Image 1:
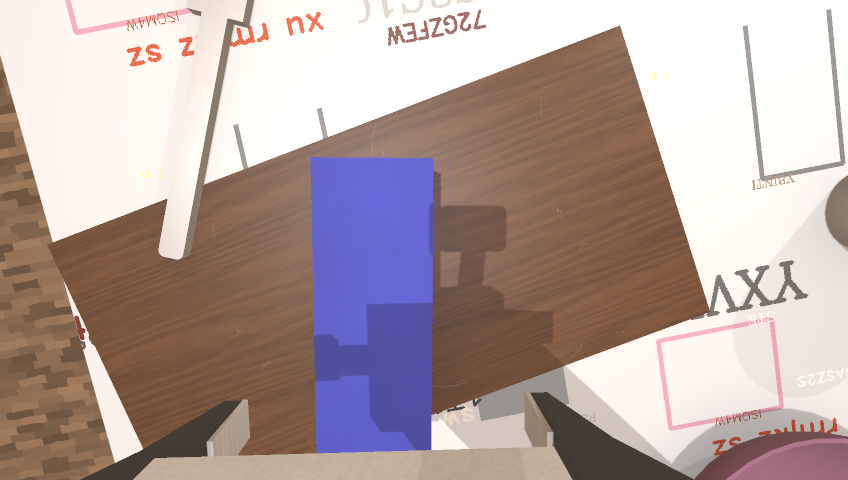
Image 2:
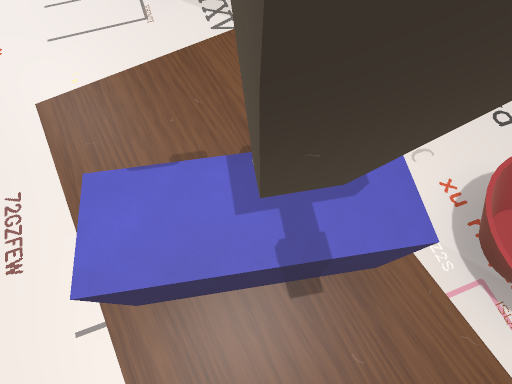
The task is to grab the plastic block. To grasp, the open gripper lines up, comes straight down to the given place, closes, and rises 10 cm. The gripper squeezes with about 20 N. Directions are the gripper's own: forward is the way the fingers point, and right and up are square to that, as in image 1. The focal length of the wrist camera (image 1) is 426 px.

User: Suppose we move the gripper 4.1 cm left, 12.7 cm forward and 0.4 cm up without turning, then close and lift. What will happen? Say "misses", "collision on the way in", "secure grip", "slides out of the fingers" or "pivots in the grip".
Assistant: collision on the way in
